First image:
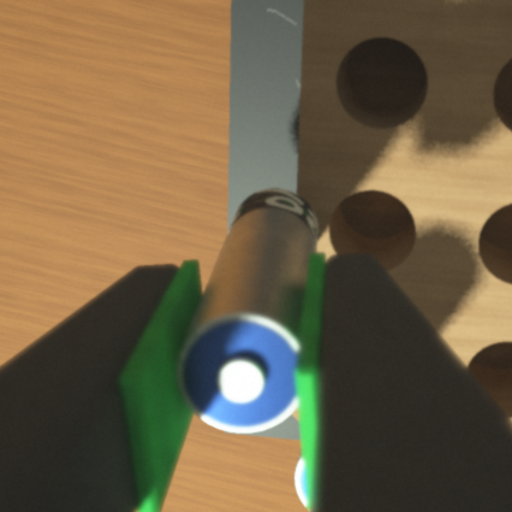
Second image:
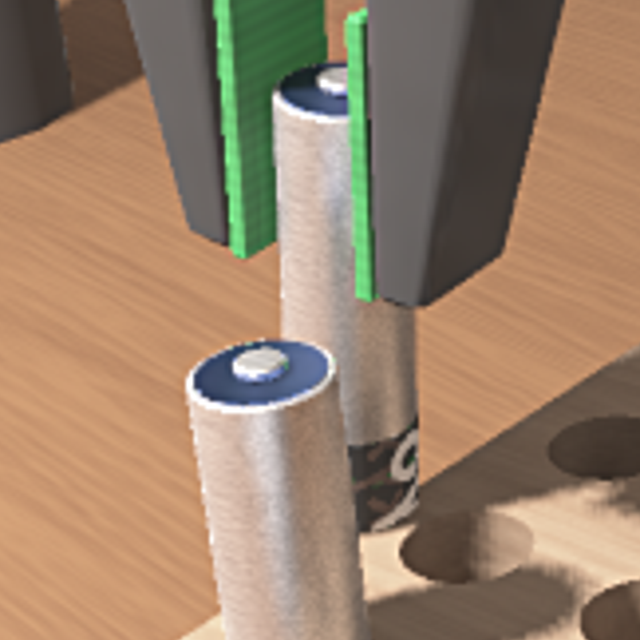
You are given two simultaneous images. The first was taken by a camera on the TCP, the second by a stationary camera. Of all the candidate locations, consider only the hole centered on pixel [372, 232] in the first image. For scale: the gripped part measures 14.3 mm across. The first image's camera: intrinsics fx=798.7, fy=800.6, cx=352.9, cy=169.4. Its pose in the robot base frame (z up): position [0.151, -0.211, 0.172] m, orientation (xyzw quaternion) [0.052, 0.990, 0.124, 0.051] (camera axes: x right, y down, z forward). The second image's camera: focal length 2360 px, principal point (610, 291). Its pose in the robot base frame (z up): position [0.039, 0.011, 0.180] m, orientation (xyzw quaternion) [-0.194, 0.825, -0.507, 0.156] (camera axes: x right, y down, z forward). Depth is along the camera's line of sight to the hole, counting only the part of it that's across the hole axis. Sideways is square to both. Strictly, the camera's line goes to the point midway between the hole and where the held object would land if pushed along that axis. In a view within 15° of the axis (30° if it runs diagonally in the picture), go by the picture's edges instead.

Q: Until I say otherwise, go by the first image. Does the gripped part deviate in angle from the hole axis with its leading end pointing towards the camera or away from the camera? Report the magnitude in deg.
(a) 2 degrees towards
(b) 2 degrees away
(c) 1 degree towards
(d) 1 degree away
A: b
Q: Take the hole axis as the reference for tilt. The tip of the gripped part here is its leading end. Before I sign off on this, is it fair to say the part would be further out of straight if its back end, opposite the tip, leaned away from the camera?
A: No
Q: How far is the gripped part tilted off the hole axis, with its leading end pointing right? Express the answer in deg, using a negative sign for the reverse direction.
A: -6
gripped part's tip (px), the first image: (275, 228)
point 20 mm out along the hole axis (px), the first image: (363, 277)
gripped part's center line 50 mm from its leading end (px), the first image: (241, 376)
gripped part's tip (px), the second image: (355, 498)
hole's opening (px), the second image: (466, 545)
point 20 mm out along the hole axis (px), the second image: (449, 382)
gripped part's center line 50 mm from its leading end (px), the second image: (343, 87)
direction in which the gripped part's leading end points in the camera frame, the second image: [-0.03, 0.87, 0.49]
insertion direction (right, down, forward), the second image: [0.06, 0.90, 0.44]
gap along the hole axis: 0.8 mm
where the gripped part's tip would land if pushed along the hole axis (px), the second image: (355, 504)
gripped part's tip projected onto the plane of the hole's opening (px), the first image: (276, 226)
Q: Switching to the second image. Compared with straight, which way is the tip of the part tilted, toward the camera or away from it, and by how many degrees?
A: Away from the camera, 4°
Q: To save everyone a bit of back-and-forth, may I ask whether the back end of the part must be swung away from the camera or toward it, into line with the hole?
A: Away
